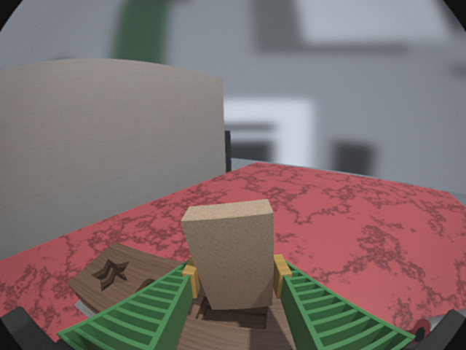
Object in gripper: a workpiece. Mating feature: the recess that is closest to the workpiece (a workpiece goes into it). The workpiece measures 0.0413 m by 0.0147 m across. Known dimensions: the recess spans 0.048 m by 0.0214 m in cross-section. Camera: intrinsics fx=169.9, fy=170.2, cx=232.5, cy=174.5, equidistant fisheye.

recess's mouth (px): [232, 313]
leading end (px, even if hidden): [241, 300]
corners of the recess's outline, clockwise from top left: [204, 296], [267, 304], [266, 329], [195, 318]
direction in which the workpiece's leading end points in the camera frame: [0.12, 0.96, 0.26]
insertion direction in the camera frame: [0.03, 0.96, 0.27]
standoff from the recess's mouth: 0.34 cm
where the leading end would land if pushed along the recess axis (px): [241, 303]
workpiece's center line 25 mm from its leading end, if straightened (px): [242, 281]

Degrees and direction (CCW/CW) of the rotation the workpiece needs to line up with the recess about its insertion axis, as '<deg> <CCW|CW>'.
9 CW

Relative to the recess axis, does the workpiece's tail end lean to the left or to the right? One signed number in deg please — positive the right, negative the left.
-6

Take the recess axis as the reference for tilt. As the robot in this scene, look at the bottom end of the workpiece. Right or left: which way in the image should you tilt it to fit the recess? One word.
left

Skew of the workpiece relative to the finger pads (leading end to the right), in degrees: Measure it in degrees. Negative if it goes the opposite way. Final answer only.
7

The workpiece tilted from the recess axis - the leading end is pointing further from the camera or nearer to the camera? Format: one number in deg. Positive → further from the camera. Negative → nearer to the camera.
-1

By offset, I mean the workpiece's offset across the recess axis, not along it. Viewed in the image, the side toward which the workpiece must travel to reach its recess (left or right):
Left

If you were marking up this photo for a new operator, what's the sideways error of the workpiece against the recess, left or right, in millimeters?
Right, 6.7 mm

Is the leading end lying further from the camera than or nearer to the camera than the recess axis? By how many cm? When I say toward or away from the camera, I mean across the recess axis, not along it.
further, 0.89 cm

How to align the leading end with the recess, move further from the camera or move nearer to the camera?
nearer

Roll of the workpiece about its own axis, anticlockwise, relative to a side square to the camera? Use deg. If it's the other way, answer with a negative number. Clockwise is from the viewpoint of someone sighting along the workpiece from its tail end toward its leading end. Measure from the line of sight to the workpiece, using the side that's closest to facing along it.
-7
